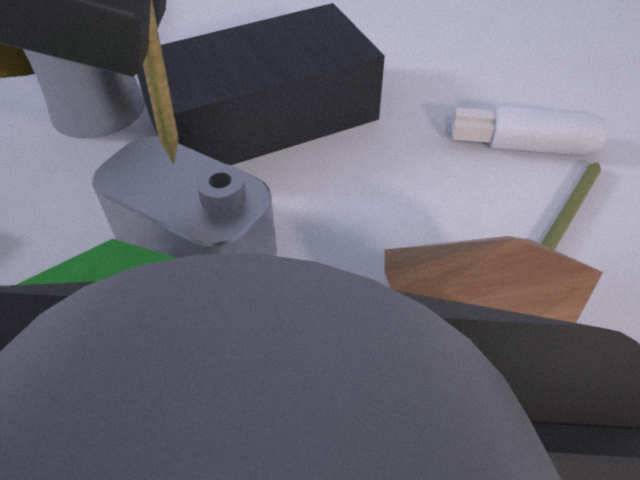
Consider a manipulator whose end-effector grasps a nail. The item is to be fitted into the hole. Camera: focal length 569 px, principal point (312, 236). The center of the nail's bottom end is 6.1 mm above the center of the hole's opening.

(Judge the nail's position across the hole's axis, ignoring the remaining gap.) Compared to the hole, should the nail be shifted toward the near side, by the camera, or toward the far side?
Toward the near side, 4.7 mm.

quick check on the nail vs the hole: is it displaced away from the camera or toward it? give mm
away from the camera, 4.7 mm

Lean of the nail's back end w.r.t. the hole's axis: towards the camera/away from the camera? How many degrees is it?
8° away

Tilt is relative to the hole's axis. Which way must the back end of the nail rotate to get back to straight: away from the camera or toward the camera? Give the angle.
Toward the camera, 8°

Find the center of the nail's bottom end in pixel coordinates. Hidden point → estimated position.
(173, 162)

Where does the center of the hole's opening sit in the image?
(220, 180)

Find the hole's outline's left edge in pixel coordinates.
(208, 182)

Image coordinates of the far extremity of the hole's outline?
(218, 172)

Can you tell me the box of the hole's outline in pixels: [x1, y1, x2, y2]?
[208, 172, 231, 188]

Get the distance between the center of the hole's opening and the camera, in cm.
16.9 cm

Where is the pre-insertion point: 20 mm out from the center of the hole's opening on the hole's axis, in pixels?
(209, 125)

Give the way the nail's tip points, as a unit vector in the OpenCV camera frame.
[0.01, 0.75, 0.66]

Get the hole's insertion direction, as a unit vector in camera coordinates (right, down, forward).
[0.02, 0.65, 0.76]

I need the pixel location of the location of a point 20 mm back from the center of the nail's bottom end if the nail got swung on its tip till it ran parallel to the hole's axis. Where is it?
(157, 104)

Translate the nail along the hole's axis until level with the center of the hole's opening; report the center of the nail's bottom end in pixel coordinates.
(177, 178)
